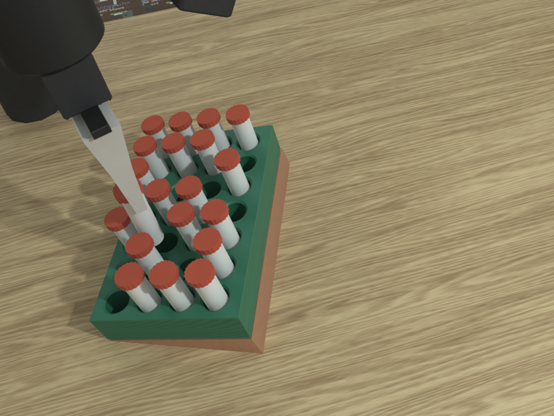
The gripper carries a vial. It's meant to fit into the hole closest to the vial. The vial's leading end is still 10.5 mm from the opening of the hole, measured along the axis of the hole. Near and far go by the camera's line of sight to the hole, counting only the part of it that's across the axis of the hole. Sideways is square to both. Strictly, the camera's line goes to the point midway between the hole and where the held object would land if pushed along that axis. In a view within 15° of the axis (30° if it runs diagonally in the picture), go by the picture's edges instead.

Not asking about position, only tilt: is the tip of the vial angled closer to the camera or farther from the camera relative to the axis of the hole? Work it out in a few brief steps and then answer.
If it were straight, the vial would be seen about 46° from end-on
It's seen about 41° from end-on
Its tail end leans 46 - 41 = 5° closer to the camera, so its tip points farther from the camera
Answer: farther

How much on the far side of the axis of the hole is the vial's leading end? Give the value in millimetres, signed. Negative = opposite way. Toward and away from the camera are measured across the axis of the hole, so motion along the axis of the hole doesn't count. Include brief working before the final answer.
Tip at (153,238), hole at (165,241)
Gap along the axis ≈ 10.5 mm
Pushed straight in, it lands at (158,245)
Its miss has a component of 0.1 px closer to the camera
Scale that way ≈ 0.83 px/mm
Offset = 0.1 / 0.83 = 0.1 mm
Answer: -0.1

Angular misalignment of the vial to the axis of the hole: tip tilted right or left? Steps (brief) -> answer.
Tip at (153,238)
30 mm back along its center line: (142,217)
If it were straight, that would be at (138,216)
The difference has a component of 2.7 px right
At about 1.27 px/mm, that's 2.7 / 1.27 = 2.1 mm
Its tail end leans asin(2.1 / 30) = 4° that way, so its tip points left
Answer: left

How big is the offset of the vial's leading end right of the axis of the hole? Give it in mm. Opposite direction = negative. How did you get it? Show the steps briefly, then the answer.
Tip at (153,238), hole at (165,241)
Gap along the axis ≈ 10.5 mm
Pushed straight in, it lands at (158,245)
Its miss has a component of 7.8 px left
Scale that way ≈ 1.19 px/mm
Offset = 7.8 / 1.19 = 6.6 mm
Answer: -6.6
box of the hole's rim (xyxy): [153, 231, 176, 251]
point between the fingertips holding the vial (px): (135,199)
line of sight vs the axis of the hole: 45°
